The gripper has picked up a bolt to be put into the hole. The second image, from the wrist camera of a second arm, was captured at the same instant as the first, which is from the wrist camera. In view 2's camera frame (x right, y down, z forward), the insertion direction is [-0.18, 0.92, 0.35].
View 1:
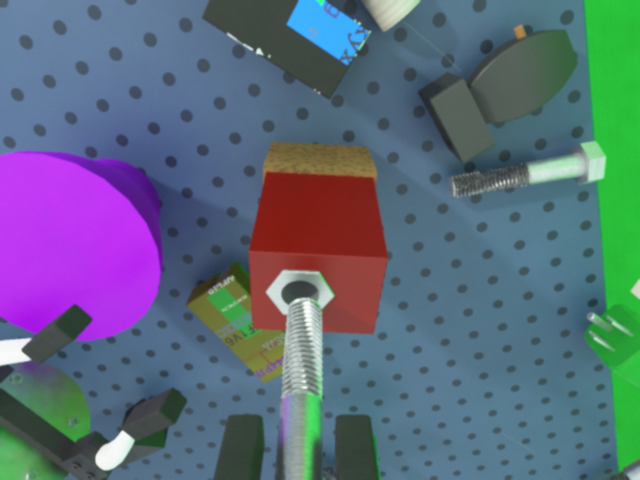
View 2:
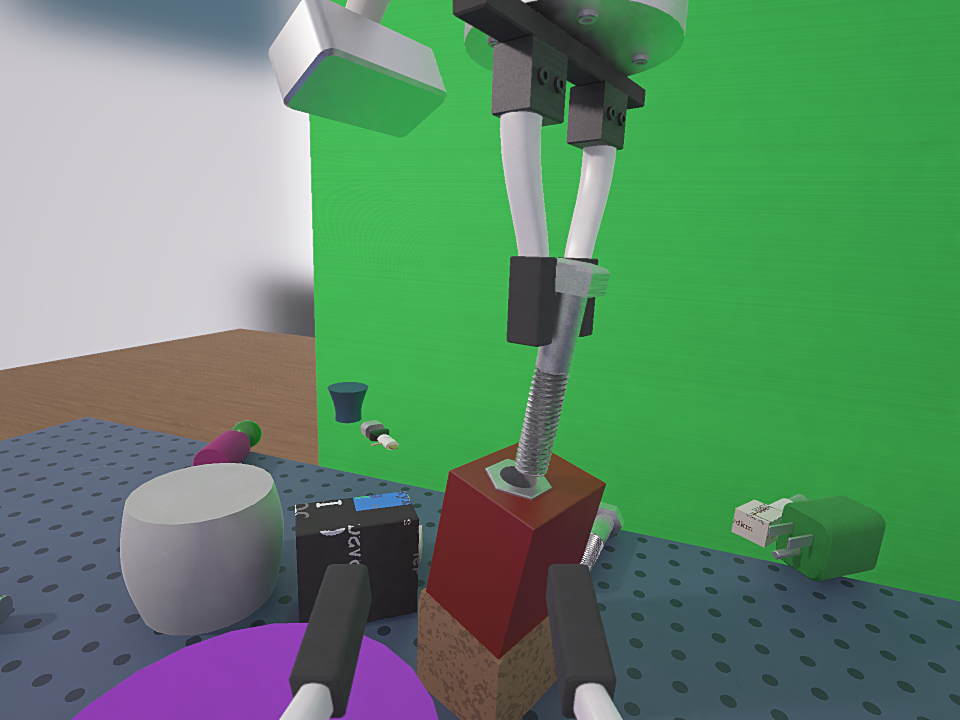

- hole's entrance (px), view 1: (300, 294)
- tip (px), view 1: (304, 309)
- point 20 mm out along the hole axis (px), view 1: (297, 339)
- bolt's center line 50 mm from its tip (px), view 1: (299, 446)
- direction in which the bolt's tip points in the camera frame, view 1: [0.00, -0.57, 0.82]
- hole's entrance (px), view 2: (518, 476)
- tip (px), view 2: (530, 468)
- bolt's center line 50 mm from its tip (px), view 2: (560, 332)
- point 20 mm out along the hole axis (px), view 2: (531, 427)
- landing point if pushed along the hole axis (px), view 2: (527, 479)
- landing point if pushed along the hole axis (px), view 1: (305, 300)
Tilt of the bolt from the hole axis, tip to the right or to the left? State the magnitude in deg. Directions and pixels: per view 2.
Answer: right, 1.8°
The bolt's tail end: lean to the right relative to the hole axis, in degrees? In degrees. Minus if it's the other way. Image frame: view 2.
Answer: -1.8
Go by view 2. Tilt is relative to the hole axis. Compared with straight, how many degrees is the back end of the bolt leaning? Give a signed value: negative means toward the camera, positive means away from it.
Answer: +1.6°
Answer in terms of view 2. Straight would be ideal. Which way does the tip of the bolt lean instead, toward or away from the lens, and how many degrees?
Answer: Toward the lens, 1.6°
